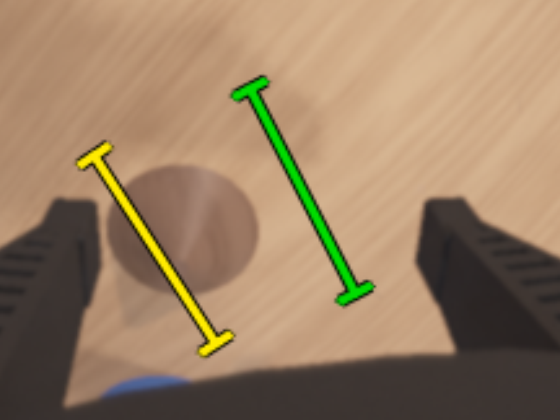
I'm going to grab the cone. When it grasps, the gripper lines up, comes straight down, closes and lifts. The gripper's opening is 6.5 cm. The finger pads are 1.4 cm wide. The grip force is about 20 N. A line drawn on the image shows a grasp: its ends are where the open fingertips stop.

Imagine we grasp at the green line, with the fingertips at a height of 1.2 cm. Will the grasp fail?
Yes
